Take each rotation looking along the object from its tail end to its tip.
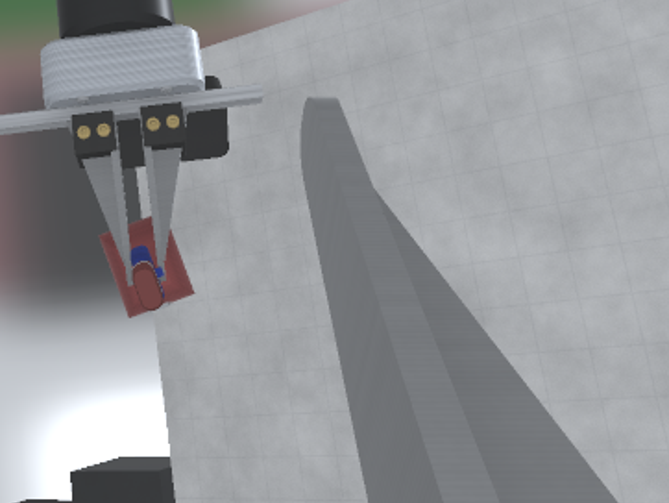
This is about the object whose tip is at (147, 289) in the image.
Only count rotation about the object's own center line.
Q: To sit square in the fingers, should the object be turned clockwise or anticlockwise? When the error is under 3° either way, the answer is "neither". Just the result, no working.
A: Anticlockwise

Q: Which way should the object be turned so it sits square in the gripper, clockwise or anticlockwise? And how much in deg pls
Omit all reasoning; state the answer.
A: 14° anticlockwise
